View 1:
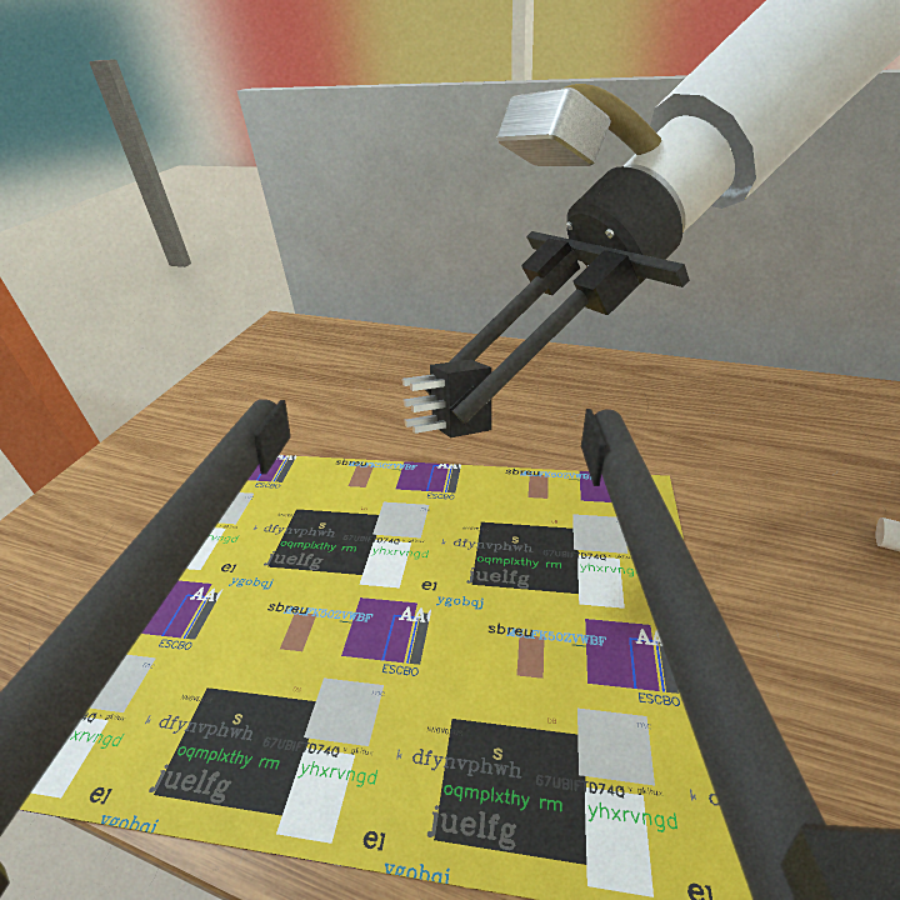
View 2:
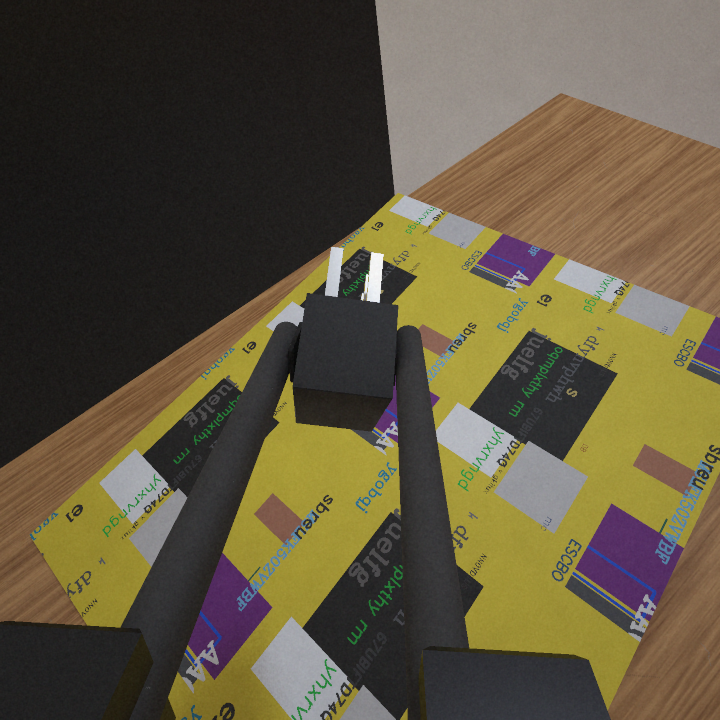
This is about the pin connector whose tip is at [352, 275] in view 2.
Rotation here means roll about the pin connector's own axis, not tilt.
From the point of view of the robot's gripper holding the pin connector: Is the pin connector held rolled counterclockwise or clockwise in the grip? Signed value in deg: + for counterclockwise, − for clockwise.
-8.0
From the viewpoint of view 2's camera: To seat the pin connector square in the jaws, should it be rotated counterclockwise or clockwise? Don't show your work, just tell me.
Counterclockwise
